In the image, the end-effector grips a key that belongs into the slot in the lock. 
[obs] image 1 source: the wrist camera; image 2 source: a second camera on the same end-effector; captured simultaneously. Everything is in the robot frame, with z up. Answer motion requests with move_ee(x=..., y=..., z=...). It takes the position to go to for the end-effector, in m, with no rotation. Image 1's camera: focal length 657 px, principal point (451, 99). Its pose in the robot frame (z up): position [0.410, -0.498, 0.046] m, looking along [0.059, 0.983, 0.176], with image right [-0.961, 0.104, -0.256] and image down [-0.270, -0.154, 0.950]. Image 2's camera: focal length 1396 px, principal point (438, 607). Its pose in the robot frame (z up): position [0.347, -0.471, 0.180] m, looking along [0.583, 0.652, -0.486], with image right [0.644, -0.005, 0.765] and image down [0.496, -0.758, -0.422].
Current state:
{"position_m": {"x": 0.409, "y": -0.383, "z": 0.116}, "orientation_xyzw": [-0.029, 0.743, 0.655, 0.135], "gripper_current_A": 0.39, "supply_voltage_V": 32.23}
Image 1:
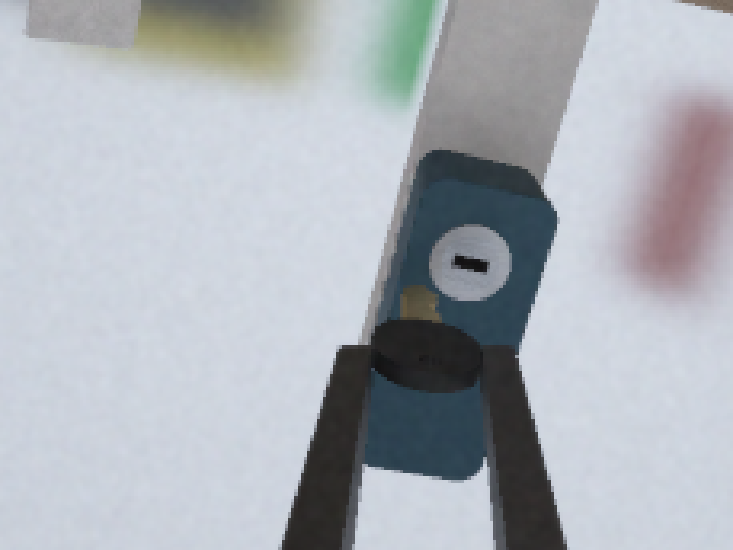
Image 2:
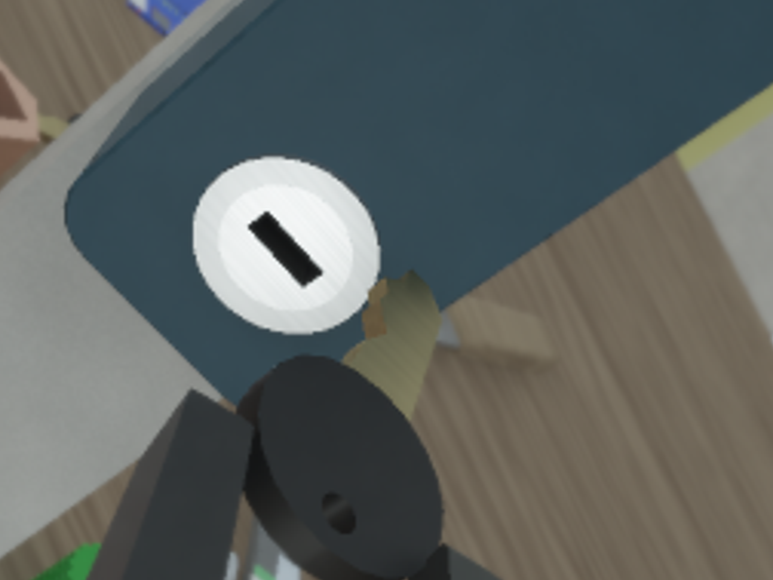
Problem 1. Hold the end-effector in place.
move_ee(x=0.409, y=-0.383, z=0.116)
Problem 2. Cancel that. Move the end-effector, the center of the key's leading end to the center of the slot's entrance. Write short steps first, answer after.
Now at {"x": 0.409, "y": -0.383, "z": 0.116}
Move by {"x": -0.010, "y": 0.003, "z": -0.009}
x: 0.409 - 0.010 = 0.399
y: -0.383 + 0.003 = -0.380
z: 0.116 - 0.009 = 0.107
Final answer: move_ee(x=0.399, y=-0.380, z=0.107)
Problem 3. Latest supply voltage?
32.23 V
